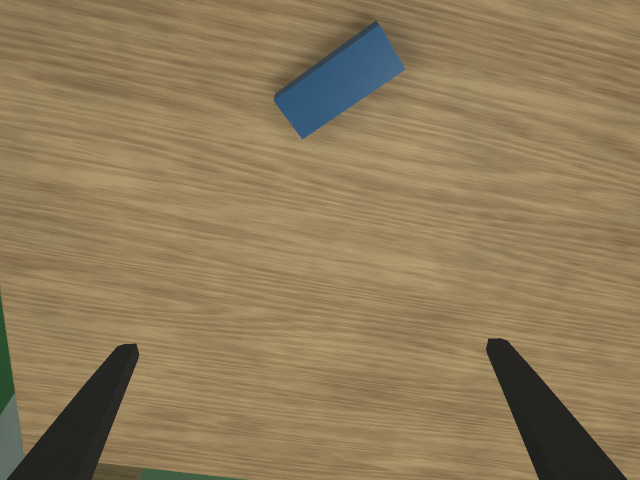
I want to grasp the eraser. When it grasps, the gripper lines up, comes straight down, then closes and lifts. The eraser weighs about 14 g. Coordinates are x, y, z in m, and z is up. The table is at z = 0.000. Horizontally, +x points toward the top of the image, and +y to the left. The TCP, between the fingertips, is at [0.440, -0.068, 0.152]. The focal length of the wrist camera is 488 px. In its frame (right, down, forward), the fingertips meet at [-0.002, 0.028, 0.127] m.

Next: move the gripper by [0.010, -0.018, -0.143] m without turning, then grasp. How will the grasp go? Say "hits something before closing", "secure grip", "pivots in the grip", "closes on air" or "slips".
slips

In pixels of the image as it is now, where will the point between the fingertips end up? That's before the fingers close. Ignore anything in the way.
[346, 126]
